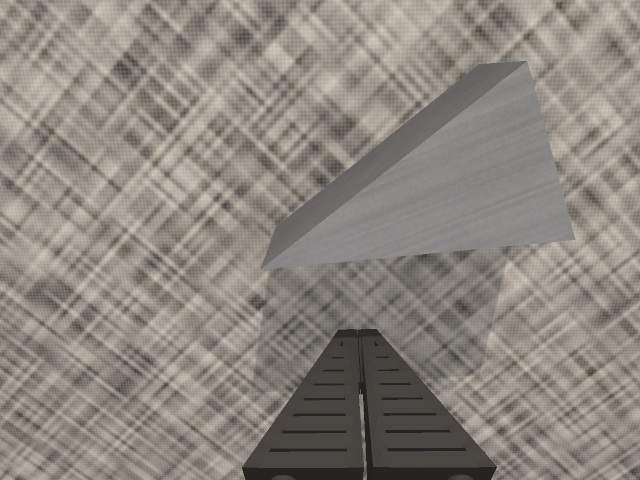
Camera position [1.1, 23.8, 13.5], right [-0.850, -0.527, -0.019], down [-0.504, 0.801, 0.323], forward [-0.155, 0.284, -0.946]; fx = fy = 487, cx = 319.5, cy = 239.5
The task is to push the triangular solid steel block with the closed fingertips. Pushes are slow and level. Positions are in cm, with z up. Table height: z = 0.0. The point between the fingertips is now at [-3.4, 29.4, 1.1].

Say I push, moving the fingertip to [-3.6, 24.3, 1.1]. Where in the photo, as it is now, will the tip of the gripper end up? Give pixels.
[472, 192]

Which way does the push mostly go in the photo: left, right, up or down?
up

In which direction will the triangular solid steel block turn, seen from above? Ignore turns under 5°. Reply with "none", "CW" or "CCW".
CCW
